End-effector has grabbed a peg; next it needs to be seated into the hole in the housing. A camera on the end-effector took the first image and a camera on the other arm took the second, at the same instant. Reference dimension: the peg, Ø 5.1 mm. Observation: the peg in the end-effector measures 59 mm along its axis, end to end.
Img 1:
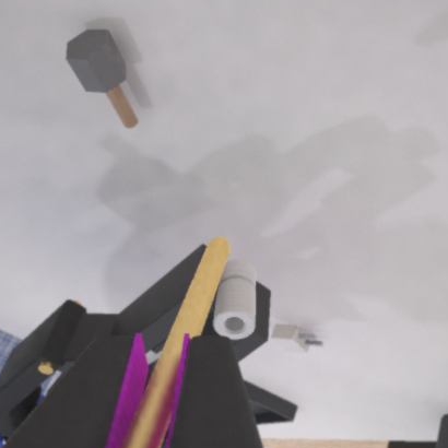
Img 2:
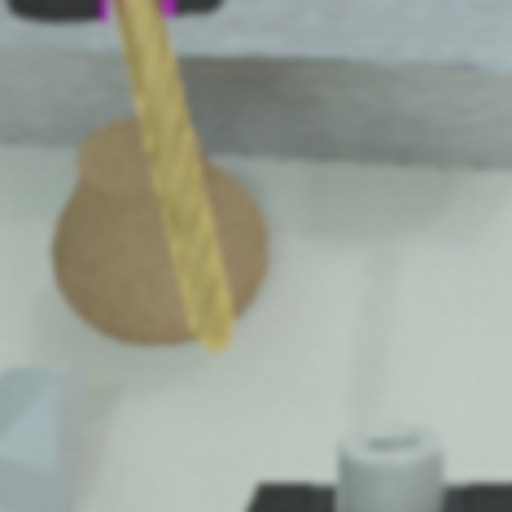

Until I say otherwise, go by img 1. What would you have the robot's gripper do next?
Tilt the peg's rear end 8° right and 3° away from the camera, pivoting on its tip. Move the peg 4.7 mm right and 30.3 mm away from the camera. Then guide it straight in.
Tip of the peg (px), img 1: [221, 240]
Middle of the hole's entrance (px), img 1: [234, 325]
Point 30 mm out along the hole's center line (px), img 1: [228, 419]
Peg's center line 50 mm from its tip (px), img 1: [153, 416]
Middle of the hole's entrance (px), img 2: [390, 439]
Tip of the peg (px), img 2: [218, 349]
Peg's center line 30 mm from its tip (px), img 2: [157, 92]
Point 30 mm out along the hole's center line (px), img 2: [380, 151]
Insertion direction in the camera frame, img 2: [0.00, 0.94, 0.34]
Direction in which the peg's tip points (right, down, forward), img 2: [0.15, 0.92, 0.38]
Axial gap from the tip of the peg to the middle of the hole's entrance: 3.4 mm
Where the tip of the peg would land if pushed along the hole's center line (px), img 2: [220, 378]
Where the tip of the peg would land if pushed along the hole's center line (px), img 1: [222, 232]

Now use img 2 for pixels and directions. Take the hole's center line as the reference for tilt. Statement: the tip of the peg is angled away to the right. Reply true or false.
true
